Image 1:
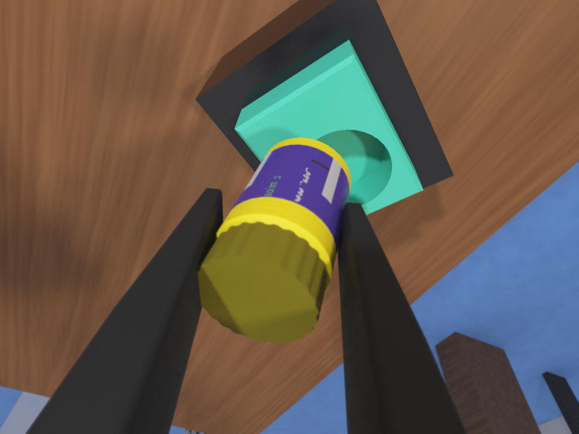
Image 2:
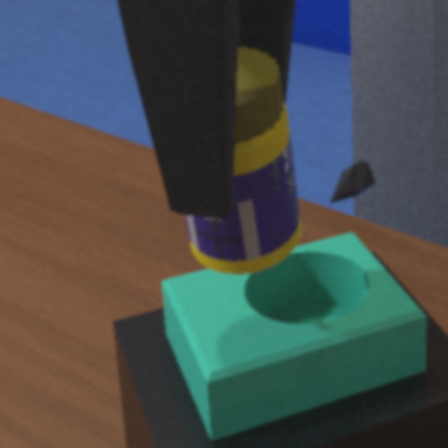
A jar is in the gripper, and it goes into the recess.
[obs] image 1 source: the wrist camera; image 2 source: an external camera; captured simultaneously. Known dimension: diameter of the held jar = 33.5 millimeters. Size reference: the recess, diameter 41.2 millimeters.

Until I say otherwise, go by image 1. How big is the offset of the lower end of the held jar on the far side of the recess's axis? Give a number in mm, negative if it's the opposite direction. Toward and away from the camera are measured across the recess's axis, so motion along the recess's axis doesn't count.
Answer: -16.0

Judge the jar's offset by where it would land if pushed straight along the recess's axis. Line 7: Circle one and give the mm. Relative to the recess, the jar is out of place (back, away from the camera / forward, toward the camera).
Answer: Forward, toward the camera, 16.0 mm

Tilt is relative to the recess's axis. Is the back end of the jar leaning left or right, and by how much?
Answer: Left, 11°

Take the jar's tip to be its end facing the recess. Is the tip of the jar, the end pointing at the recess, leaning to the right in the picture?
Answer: Yes

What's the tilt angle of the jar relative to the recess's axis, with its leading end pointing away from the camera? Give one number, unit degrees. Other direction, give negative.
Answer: 2

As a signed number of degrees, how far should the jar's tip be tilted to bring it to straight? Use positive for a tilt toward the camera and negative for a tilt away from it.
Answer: +2°

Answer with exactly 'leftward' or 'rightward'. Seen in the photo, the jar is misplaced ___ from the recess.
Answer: leftward

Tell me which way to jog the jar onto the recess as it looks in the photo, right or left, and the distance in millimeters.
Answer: Right, 15.6 millimeters
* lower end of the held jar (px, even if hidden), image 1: [305, 177]
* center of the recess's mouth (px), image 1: [344, 172]
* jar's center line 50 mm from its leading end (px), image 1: [265, 276]
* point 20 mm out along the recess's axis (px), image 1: [348, 199]
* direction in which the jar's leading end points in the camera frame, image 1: [0.25, -0.60, 0.76]
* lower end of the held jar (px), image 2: [247, 239]
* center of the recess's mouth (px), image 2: [307, 285]
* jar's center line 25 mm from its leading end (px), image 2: [237, 174]
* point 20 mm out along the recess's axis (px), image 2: [305, 231]
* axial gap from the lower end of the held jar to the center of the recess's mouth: 26.6 mm
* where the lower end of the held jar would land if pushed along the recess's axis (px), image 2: [251, 314]
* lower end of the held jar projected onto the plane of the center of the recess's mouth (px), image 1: [306, 143]

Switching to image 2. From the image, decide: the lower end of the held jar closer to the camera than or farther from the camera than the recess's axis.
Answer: closer

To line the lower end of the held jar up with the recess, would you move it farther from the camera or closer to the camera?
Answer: farther
